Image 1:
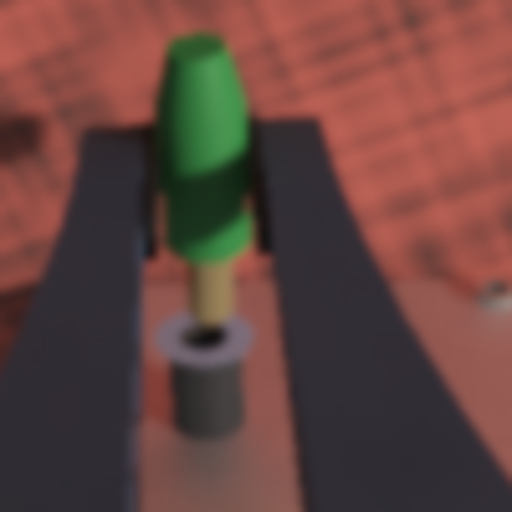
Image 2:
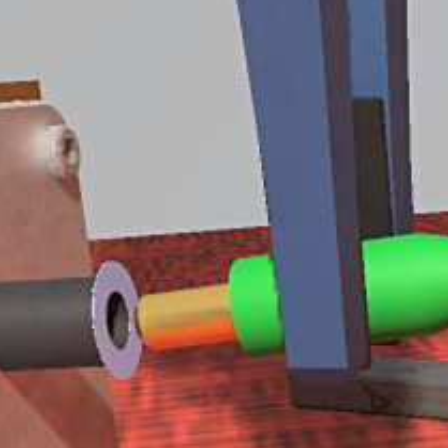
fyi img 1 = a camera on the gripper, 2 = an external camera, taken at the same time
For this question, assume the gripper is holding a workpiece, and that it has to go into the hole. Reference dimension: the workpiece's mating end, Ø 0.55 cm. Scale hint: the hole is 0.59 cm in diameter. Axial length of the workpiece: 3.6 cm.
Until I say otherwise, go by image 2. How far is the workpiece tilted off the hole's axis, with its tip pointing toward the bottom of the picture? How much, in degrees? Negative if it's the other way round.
5
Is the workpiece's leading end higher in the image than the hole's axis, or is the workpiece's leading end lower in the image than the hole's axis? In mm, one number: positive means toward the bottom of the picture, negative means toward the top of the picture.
0
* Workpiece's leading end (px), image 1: [211, 314]
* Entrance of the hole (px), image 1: [204, 336]
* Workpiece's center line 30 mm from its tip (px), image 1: [198, 96]
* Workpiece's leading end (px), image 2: [142, 323]
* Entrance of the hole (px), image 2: [117, 320]
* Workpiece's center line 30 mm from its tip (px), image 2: [435, 282]
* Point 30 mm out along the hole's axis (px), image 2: [413, 305]
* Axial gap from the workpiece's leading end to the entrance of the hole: 3 mm
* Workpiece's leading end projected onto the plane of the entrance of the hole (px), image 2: [114, 325]
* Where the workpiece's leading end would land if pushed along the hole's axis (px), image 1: [212, 335]
